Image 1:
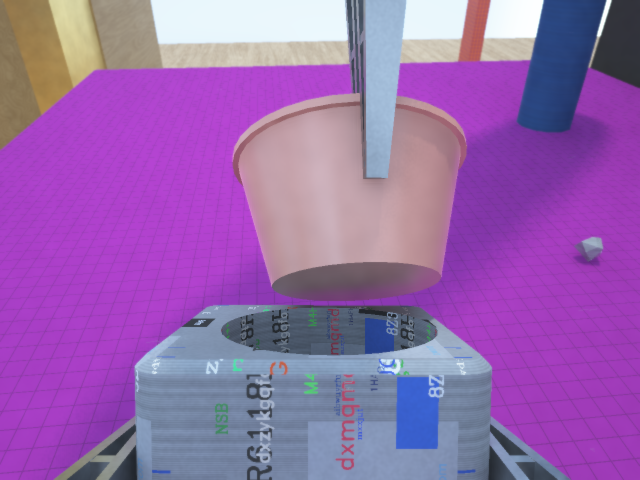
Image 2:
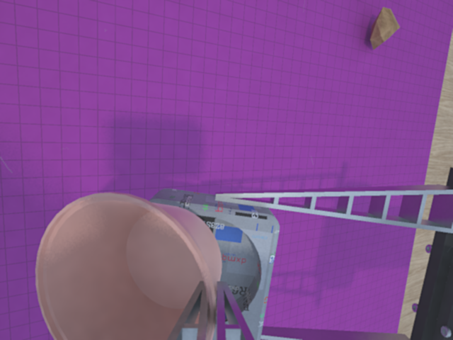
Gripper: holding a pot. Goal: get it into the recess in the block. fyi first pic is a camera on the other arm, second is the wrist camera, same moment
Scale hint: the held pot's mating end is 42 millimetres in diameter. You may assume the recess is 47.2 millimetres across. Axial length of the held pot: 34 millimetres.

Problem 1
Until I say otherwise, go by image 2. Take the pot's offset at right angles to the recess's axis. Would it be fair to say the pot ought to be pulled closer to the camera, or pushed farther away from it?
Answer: pushed
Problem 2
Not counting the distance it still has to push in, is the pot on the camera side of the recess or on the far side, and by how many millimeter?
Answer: On the camera side, 6.0 mm.
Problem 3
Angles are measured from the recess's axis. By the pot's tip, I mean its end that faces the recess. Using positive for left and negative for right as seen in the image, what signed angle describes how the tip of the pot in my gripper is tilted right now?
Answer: -20.1°
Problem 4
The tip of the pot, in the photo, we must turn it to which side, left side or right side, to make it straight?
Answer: left
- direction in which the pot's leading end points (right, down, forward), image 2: [0.32, -0.11, 0.94]
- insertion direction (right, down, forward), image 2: [-0.03, -0.13, 0.99]
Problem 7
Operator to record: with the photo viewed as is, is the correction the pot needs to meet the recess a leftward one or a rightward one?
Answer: Rightward
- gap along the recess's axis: 7.5 mm
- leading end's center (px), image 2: [171, 258]
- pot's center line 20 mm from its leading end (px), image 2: [142, 278]
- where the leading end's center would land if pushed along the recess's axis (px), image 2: [173, 251]
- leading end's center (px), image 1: [355, 284]
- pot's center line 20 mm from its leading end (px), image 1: [351, 210]
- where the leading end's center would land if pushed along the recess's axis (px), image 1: [355, 314]
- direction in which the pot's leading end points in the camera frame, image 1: [0.04, 0.96, -0.29]
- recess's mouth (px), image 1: [328, 326]
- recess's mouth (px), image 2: [205, 272]
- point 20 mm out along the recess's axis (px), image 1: [329, 236]
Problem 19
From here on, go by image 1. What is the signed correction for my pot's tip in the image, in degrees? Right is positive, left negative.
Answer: -3.6°
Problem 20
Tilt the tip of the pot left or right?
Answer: Left
